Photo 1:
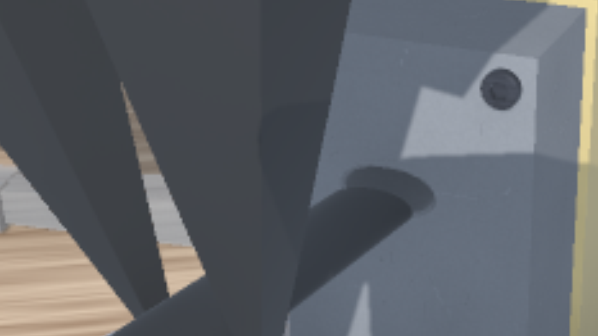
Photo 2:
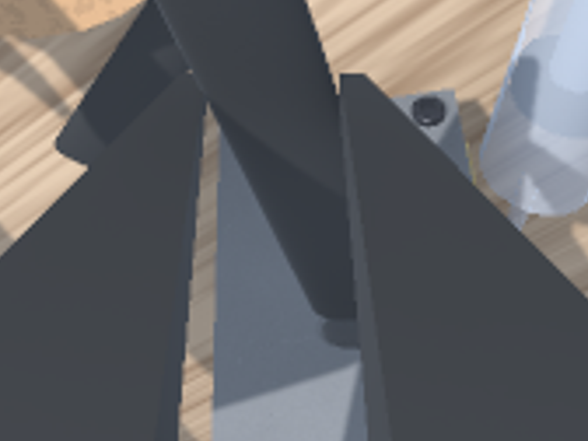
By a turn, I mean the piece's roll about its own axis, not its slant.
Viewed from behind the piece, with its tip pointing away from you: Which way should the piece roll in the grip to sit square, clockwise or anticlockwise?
Clockwise
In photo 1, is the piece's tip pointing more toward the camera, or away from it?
Away
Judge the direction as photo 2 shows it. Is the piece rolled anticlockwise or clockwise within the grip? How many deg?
Anticlockwise, 4°
